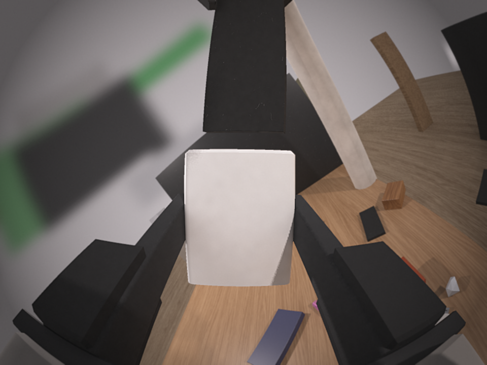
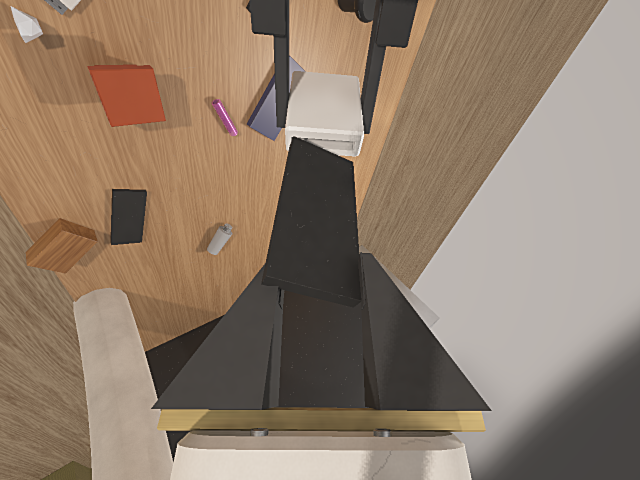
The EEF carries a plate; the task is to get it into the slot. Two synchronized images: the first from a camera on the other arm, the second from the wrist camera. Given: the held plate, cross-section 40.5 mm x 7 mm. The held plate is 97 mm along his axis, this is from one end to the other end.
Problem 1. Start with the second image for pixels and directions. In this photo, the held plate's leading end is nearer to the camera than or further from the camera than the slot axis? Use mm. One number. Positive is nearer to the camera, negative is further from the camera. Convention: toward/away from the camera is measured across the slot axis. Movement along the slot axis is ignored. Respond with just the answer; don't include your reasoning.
1.3
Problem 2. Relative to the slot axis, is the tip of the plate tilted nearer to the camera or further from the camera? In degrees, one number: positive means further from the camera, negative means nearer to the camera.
10
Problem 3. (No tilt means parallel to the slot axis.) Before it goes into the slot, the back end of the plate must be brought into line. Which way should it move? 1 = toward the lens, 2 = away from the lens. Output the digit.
2
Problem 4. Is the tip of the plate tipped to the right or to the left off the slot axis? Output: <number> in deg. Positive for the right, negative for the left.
1
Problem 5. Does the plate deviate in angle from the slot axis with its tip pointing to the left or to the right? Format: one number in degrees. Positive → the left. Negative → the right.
-1
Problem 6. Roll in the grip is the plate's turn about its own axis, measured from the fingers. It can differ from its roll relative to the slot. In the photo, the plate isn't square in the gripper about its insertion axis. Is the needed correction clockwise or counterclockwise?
Counterclockwise
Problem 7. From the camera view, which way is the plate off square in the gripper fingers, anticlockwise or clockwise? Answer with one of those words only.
clockwise
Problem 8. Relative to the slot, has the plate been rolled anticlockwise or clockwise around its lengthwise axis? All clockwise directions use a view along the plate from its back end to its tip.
clockwise
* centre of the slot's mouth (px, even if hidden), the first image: (241,152)
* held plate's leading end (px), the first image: (242,131)
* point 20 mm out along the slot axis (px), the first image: (241,114)
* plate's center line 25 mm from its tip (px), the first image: (244,83)
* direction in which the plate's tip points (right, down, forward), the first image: [-0.05, 0.99, 0.17]
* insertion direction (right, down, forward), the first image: [-0.01, 1.00, 0.00]
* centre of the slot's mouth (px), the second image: (322,144)
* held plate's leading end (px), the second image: (322,153)
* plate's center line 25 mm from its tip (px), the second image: (320,178)
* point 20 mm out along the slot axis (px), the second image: (322,166)
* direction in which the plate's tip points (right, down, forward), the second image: [0.03, -0.77, 0.64]
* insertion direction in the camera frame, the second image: [0.01, -0.86, 0.50]
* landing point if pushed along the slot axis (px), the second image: (322,142)
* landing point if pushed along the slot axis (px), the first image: (242,152)
